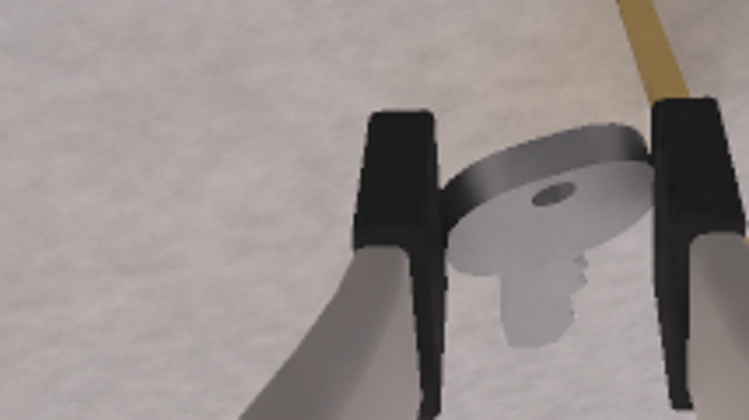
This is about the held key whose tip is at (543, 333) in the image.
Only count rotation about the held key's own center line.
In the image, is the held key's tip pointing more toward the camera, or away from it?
away

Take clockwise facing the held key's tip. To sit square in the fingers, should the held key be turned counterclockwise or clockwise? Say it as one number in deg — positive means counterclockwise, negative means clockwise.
16.3

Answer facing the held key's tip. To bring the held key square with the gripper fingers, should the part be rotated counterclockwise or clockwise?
counterclockwise

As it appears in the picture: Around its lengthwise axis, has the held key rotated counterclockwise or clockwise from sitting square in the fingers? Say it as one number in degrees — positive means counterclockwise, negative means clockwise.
16.3

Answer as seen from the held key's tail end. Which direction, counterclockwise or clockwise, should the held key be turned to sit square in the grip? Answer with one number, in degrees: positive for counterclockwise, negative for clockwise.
-16.3
